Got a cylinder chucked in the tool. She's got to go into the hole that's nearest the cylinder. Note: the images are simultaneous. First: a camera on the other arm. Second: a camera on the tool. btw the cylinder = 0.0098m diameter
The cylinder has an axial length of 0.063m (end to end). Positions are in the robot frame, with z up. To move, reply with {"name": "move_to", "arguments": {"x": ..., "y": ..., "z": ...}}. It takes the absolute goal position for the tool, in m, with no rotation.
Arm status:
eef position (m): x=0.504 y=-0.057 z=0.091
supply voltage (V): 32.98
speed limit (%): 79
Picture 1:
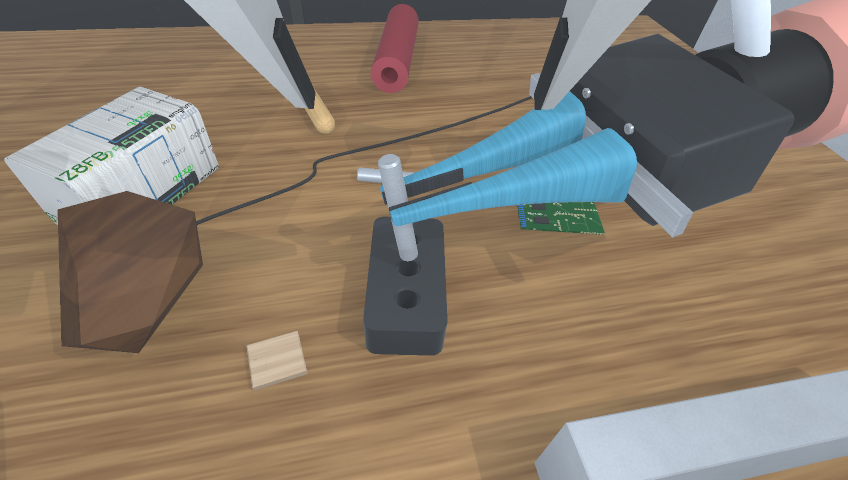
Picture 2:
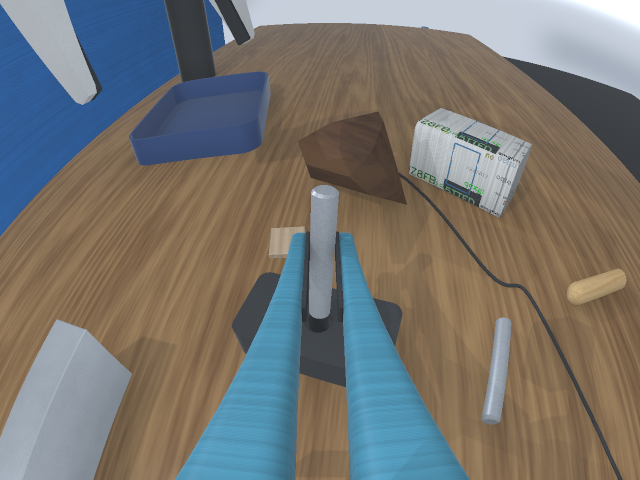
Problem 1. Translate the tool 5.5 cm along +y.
{"name": "move_to", "arguments": {"x": 0.504, "y": -0.002, "z": 0.091}}
